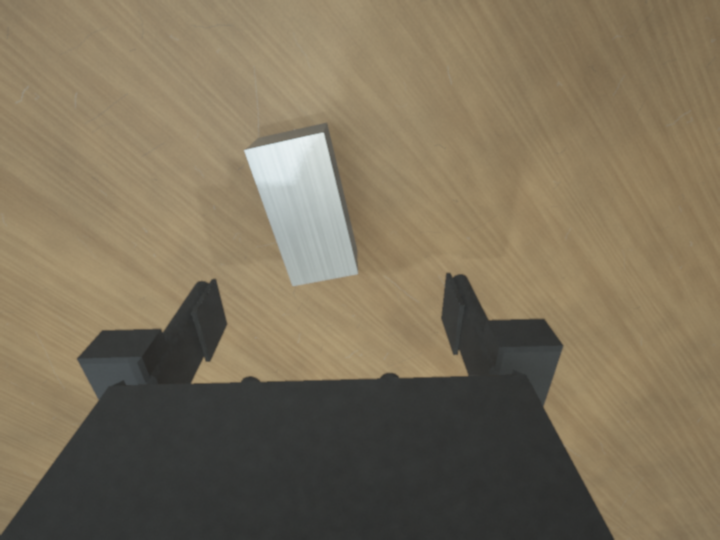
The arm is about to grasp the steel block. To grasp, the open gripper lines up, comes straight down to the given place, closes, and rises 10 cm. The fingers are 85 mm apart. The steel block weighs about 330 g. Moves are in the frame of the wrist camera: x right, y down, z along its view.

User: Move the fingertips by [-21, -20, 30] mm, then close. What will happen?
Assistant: It's held firmly, and lifts cleanly.
